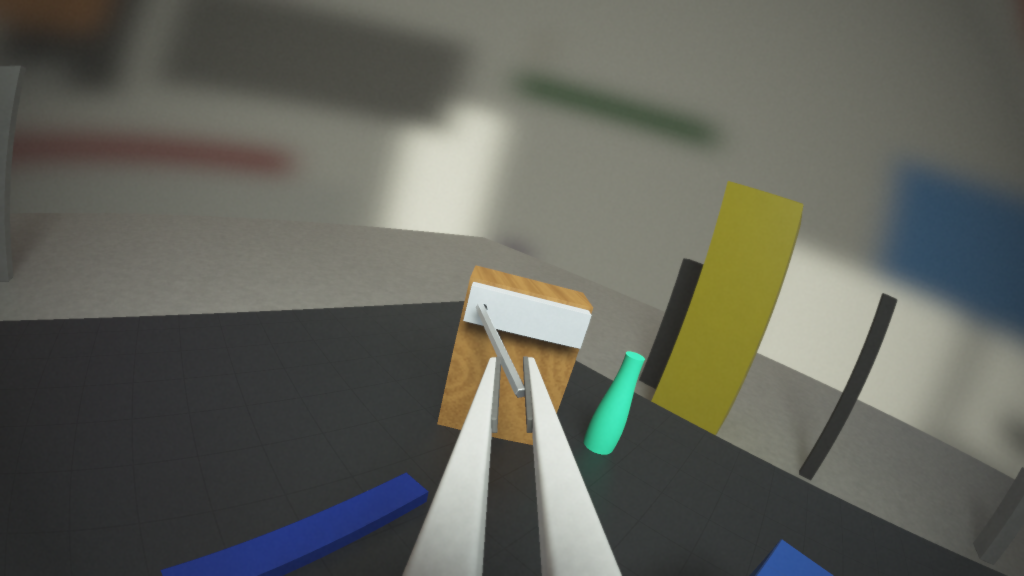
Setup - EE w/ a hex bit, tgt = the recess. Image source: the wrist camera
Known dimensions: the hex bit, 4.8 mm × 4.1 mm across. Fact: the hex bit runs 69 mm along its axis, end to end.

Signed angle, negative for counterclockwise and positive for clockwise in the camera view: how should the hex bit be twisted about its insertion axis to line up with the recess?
15°

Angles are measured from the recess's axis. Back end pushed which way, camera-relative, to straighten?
Toward the camera.

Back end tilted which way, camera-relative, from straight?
Away from the camera.

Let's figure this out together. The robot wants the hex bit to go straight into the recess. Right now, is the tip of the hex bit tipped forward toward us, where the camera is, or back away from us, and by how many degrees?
Forward toward us, 6 degrees.

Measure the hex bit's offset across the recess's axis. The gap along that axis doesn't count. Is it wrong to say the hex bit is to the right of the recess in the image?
Yes

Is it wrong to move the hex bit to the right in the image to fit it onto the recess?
No

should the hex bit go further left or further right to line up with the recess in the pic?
further right

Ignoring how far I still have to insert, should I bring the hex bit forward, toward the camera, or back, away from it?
I should bring it back.

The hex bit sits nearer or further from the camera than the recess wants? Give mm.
Nearer, 1 mm.

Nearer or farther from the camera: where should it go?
farther

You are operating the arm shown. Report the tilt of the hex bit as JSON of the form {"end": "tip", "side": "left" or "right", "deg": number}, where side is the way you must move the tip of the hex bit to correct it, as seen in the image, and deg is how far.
{"end": "tip", "side": "right", "deg": 18}

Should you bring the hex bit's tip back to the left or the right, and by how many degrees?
The right, 18°
